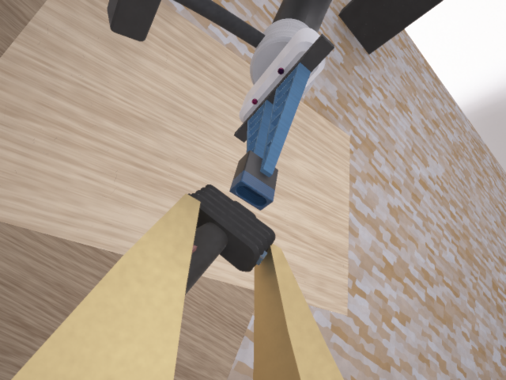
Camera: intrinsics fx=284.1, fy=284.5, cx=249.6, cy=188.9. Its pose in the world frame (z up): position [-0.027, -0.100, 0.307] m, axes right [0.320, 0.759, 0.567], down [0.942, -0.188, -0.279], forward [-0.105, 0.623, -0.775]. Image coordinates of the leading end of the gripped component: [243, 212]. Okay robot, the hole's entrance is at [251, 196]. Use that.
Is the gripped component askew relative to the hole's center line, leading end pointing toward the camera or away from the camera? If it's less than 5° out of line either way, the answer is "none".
Away

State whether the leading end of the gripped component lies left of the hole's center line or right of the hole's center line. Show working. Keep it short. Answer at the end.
Leading end at [243, 212], hole at [251, 196]
Gap along the axis ≈ 10.6 mm
Pushed straight in, it lands at [247, 197]
Its miss has a component of 3.9 px left
Scale that way ≈ 1.84 px/mm
Offset = 3.9 / 1.84 = 2.1 mm
Answer: Left

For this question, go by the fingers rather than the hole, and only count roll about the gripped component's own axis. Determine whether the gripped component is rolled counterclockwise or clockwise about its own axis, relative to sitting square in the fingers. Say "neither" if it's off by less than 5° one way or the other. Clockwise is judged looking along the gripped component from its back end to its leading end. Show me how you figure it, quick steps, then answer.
Across its leading end, its midline runs from [230, 203] to [256, 222]
Square in the fingers, that would run from [233, 199] to [253, 225]
So it's rolled about 19° counterclockwise
Answer: Counterclockwise

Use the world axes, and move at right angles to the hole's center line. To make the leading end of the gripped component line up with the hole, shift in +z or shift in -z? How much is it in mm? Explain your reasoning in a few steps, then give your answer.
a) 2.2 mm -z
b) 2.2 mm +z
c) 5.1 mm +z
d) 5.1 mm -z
Move right ≈ 2.1 mm, along [0.53, 0.69, 0.49]
Move away from the camera ≈ -1.4 mm, along [0.50, 0.21, -0.84]
z: 2.1 × 0.49 + -1.4 × -0.84 = 2.2 mm
Answer: b

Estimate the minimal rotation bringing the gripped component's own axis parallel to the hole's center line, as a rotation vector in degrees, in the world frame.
[-5, 5, 27]

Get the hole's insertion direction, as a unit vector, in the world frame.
[-0.69, 0.69, -0.23]

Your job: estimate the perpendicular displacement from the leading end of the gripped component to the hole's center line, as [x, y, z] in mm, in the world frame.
[0.4, 1.1, 2.2]

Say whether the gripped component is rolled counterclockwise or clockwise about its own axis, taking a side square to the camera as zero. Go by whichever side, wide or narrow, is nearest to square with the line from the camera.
Counterclockwise

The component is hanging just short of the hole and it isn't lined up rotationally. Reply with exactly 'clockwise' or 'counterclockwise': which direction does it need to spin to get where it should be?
clockwise

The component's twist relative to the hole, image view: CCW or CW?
CCW

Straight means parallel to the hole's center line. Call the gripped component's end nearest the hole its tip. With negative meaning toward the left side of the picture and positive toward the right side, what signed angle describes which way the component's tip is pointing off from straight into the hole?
+24°

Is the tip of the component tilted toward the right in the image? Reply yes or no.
yes
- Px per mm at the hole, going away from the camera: 1.2
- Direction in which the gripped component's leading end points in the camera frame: [0.51, -0.38, 0.77]
